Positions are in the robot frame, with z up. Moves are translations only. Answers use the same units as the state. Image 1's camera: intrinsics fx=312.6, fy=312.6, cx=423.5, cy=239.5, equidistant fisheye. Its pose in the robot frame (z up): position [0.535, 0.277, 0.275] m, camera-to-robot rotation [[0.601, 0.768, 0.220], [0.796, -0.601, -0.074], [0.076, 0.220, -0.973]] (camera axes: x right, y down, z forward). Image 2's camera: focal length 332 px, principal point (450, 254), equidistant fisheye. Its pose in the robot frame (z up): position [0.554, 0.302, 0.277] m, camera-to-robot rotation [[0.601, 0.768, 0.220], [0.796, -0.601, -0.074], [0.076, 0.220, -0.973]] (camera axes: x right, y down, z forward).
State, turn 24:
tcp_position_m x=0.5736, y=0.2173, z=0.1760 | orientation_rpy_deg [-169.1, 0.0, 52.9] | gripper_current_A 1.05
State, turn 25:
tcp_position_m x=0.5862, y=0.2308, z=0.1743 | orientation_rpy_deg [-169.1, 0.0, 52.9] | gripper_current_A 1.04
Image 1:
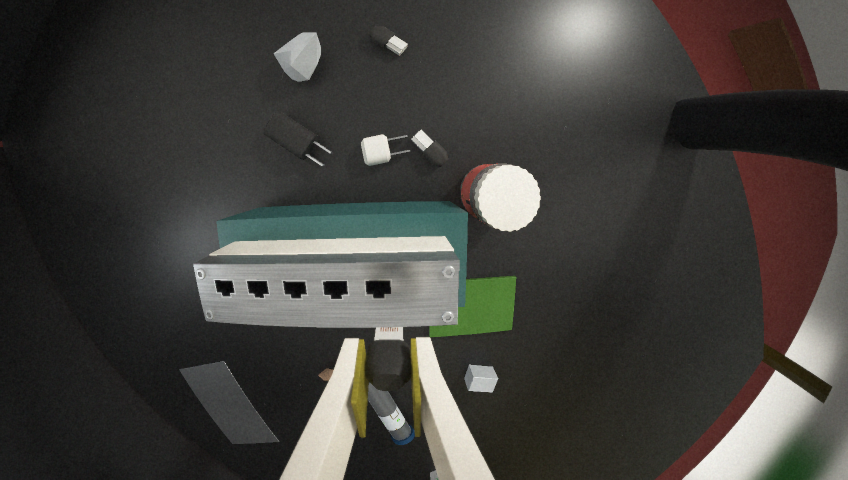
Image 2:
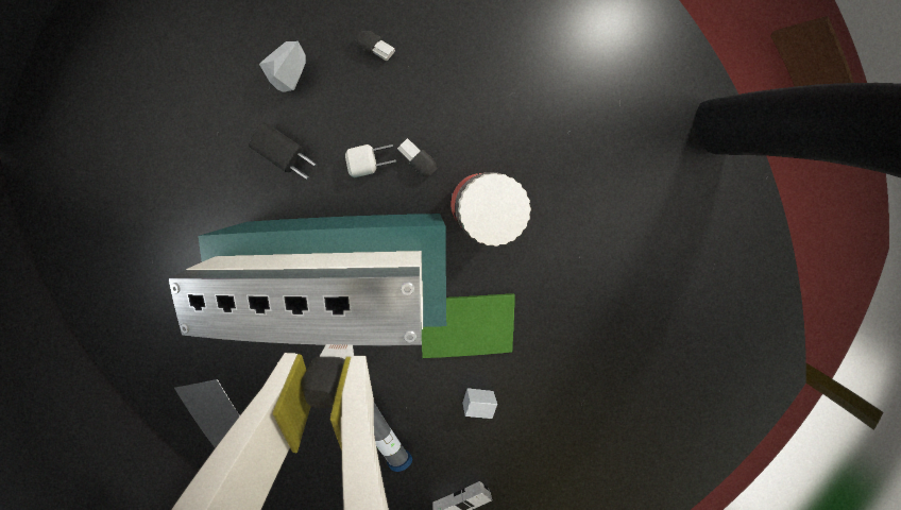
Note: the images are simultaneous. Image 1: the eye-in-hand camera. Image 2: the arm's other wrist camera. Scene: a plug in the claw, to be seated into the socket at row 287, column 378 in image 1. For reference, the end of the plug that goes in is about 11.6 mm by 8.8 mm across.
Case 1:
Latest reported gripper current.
1.04 A
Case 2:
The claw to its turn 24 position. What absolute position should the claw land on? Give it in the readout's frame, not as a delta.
x=0.5736, y=0.2173, z=0.1760
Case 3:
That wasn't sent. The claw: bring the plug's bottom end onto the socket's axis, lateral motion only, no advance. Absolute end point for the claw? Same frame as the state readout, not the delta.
x=0.5726, y=0.2339, z=0.1743
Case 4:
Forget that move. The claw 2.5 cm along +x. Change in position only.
x=0.0250, y=0.0000, z=0.0000
